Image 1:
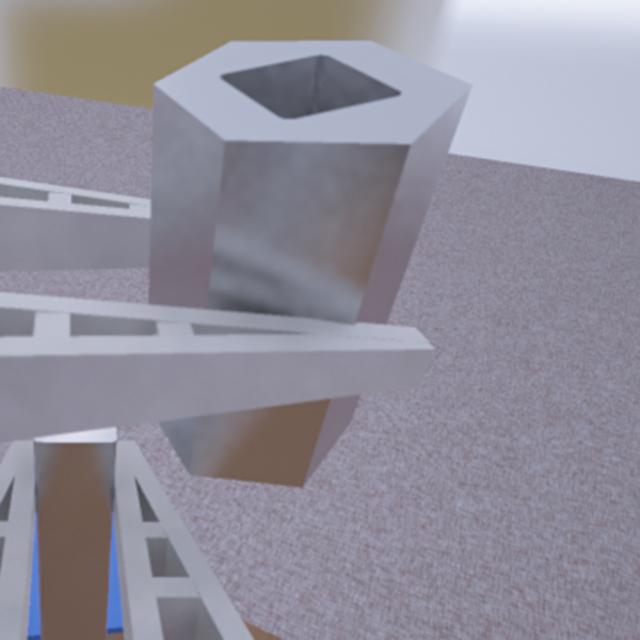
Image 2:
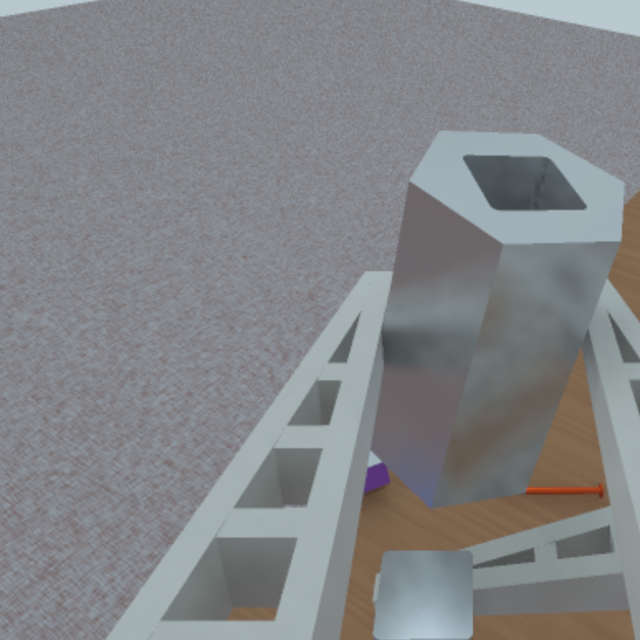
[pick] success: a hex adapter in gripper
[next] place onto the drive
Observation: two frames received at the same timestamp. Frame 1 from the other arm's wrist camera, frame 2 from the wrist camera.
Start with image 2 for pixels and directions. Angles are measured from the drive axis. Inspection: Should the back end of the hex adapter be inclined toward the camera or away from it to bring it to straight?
The back end should be inclined 5° away from the camera.

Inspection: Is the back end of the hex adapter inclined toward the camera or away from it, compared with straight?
The back end is inclined 5° toward the camera.

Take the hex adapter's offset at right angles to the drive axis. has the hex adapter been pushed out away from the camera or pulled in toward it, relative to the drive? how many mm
pushed out away from the camera, 25.6 mm

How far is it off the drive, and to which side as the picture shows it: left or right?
5.0 mm to the right

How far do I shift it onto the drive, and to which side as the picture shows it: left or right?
5.0 mm to the left

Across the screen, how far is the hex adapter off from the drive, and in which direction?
5.0 mm to the right

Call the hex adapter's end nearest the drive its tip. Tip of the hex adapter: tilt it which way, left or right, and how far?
11° to the right

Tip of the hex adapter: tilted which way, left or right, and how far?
11° to the left

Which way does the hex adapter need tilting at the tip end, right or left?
Right

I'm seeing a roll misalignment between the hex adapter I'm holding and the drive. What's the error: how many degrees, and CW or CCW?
19° CCW

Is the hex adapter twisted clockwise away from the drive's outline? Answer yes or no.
No

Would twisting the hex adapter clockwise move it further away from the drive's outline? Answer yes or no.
No
